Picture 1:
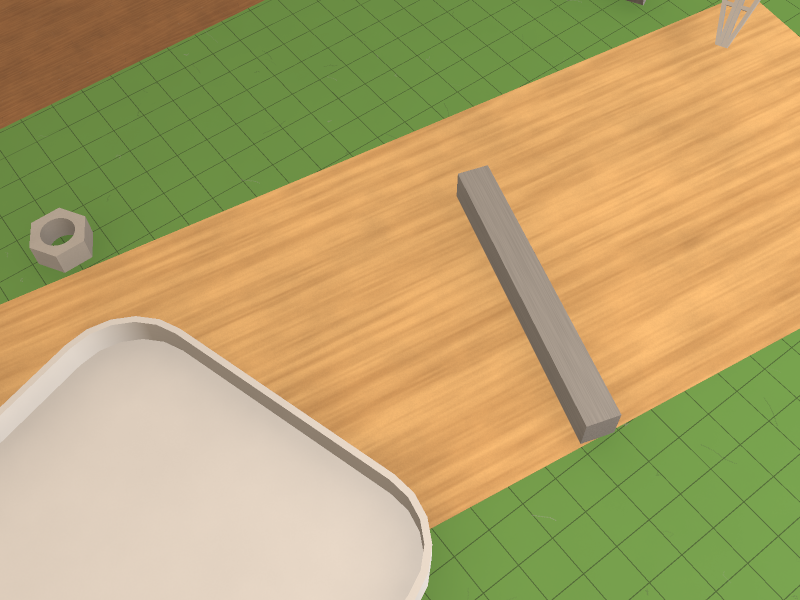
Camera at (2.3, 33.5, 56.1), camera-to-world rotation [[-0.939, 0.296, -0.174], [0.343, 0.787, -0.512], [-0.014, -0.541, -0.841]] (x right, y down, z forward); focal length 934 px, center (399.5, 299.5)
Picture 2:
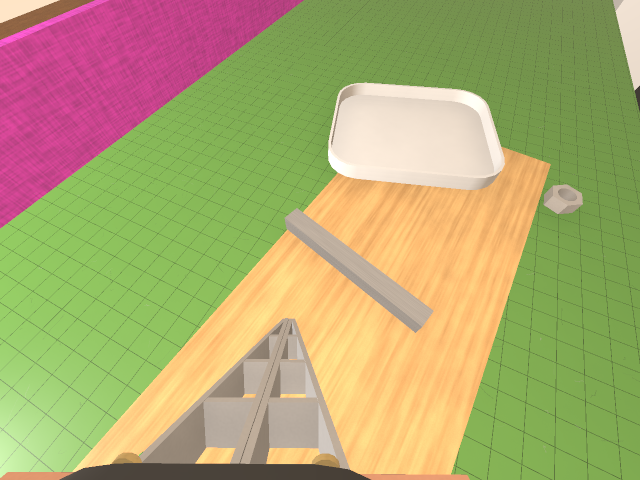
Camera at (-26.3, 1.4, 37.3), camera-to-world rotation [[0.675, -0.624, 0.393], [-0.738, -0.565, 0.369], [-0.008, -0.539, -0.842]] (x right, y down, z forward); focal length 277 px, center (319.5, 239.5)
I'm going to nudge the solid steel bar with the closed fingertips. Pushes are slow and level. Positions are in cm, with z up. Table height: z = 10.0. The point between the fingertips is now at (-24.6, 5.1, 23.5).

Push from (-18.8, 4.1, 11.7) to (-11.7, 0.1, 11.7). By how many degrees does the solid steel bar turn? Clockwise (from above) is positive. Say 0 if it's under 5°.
-18
